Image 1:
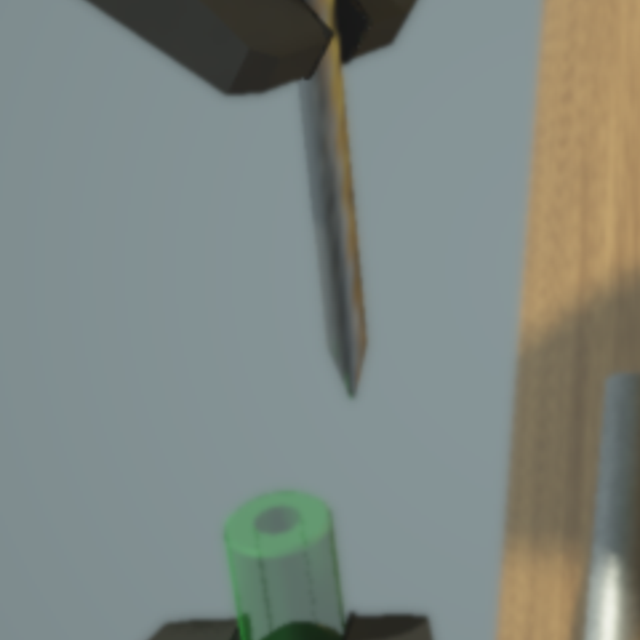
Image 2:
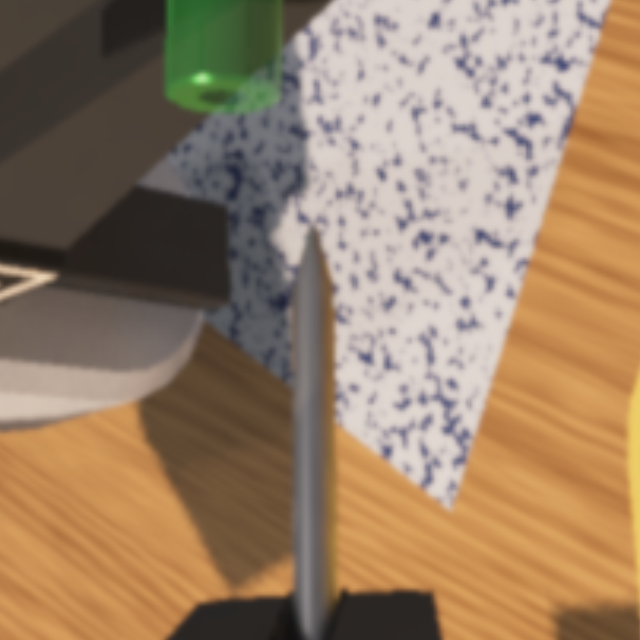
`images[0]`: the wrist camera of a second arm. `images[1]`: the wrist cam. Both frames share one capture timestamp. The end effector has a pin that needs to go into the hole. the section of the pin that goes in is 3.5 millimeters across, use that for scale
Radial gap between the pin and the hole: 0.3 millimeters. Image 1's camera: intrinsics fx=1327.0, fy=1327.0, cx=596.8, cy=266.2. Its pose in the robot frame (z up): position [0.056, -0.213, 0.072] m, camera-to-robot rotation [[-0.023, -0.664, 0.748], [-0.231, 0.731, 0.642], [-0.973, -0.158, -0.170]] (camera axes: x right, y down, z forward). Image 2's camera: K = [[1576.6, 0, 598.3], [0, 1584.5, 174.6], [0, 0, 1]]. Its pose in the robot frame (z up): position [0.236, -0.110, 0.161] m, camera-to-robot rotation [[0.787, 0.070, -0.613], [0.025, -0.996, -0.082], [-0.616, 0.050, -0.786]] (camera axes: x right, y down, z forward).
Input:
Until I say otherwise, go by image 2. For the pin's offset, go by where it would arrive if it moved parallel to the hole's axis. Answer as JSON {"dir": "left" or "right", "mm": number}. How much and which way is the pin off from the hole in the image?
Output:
{"dir": "right", "mm": 7}

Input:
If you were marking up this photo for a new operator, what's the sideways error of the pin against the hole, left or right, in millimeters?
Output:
Right, 7 mm

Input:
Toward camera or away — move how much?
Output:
2 mm toward the camera.

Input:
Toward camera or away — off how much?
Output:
2 mm away from the camera.
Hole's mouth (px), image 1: [277, 519]
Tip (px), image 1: [352, 398]
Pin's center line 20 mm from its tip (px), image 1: [331, 185]
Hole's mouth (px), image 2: [223, 97]
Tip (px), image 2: [313, 225]
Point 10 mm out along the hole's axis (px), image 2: [221, 213]
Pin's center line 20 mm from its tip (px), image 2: [314, 465]
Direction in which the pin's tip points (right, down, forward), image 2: [-0.05, -0.96, 0.26]
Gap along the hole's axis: 10 mm
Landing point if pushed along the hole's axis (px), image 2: [313, 107]
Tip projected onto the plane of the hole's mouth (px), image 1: [363, 495]
